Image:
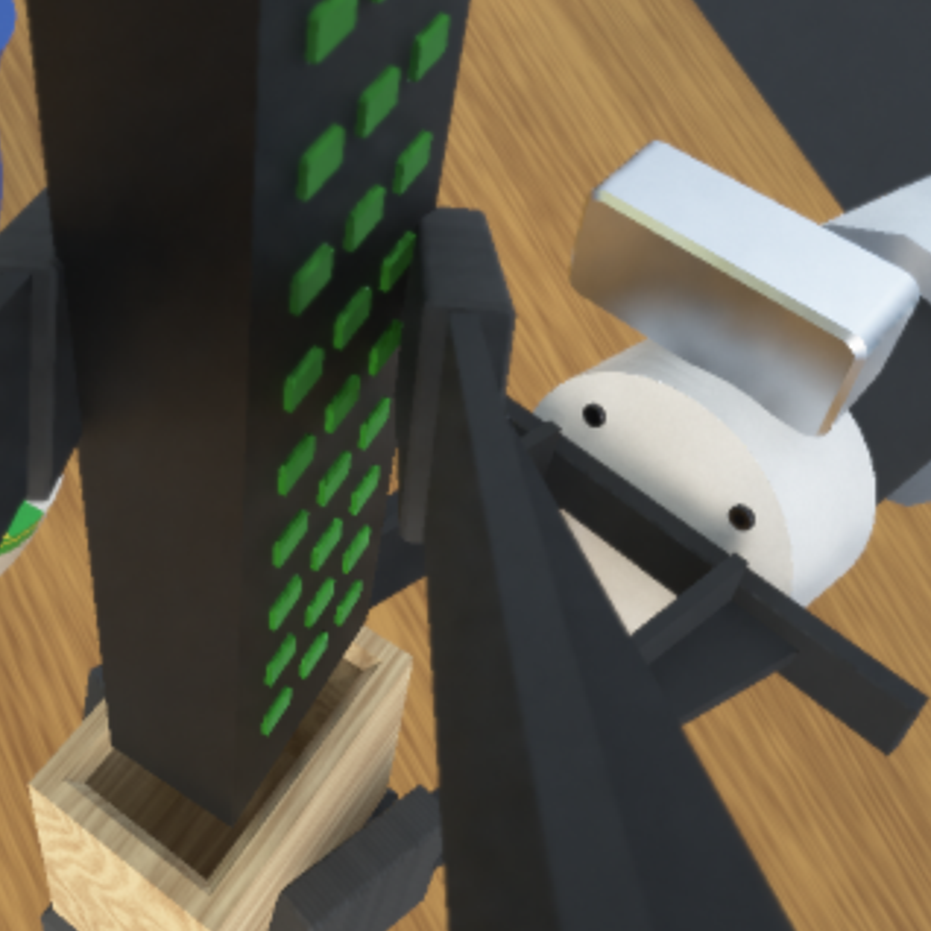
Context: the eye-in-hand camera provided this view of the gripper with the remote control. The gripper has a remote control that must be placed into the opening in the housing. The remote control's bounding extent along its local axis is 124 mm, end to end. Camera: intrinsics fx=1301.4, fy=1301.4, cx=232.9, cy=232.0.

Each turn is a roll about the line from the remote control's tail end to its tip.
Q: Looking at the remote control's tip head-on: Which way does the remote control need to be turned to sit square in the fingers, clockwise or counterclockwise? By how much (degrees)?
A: Clockwise, 26 degrees

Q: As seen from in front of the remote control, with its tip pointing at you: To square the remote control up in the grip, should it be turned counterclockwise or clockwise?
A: Clockwise
